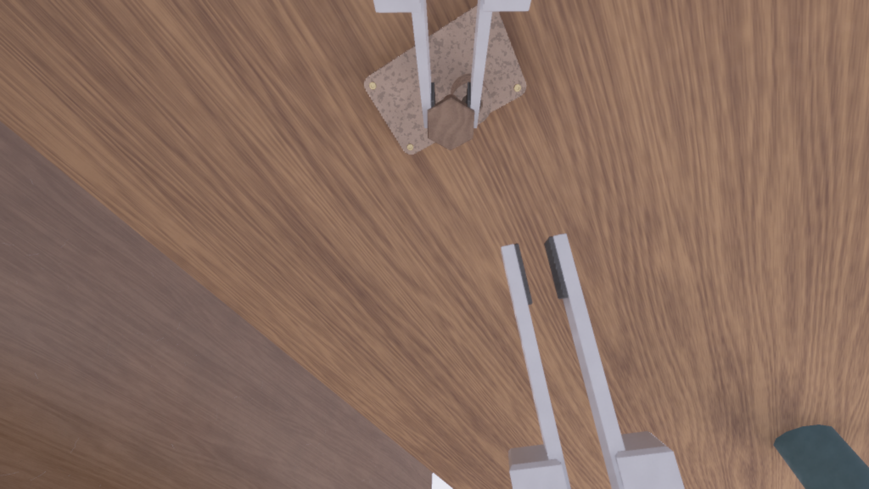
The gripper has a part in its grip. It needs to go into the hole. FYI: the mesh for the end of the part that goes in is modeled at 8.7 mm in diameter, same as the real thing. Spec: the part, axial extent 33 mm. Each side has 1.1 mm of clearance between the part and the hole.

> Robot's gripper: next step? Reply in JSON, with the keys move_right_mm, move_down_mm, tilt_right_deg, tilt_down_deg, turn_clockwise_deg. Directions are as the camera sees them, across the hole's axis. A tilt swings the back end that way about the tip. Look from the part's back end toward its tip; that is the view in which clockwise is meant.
{"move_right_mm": 10.7, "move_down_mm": 1.1, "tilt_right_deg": 0, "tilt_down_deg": -5, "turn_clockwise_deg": 0}
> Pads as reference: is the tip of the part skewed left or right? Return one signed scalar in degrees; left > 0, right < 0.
0
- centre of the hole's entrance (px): [471, 104]
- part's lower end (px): [450, 102]
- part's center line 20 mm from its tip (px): [450, 116]
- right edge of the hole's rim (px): [481, 104]
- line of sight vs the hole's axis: 13°
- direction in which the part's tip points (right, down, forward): [0.03, -0.63, 0.78]
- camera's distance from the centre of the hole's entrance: 19.2 cm
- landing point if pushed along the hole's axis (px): [450, 102]
